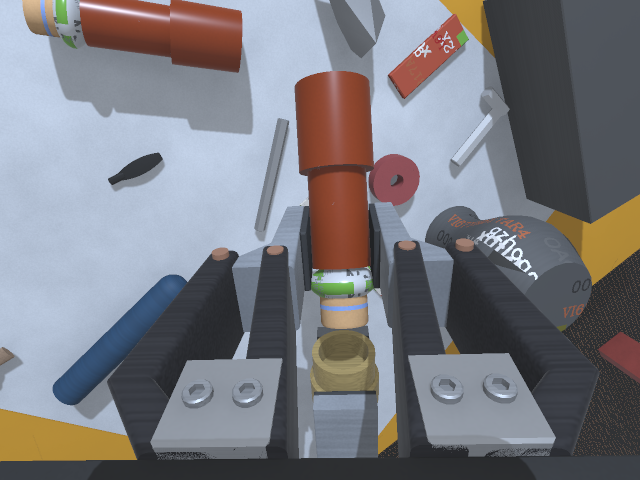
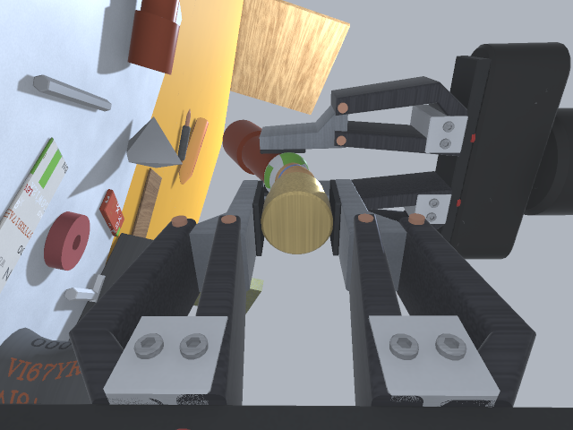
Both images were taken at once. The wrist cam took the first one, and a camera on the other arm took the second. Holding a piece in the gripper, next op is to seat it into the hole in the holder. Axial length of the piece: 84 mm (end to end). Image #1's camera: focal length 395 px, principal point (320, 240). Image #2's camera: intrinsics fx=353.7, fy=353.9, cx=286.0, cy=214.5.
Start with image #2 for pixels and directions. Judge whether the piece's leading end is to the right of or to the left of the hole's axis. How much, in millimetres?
2 mm right

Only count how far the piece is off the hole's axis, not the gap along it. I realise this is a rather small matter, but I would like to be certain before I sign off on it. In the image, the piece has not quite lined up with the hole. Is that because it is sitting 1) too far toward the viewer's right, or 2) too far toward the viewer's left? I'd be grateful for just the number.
1

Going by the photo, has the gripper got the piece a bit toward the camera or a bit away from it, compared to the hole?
A bit away from the camera, 1 mm.

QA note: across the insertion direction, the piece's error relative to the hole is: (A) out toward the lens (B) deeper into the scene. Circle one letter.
B

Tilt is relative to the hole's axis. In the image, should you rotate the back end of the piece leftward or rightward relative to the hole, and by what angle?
Rightward, 26°

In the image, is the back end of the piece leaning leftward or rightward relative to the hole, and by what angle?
Leftward, 26°

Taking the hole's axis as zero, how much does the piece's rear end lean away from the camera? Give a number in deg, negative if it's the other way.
-1
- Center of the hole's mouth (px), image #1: (343, 350)
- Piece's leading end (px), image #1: (344, 323)
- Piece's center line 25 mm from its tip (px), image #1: (341, 253)
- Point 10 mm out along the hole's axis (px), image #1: (342, 329)
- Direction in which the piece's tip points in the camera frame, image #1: [0.06, 1.00, 0.01]
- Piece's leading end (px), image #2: (300, 186)
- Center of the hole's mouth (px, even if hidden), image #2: (296, 198)
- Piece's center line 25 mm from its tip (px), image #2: (278, 169)
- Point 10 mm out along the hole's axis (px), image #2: (296, 188)
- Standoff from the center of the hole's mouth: 14 mm
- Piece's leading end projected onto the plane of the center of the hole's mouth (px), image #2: (300, 200)
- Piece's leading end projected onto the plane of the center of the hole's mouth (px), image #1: (345, 353)
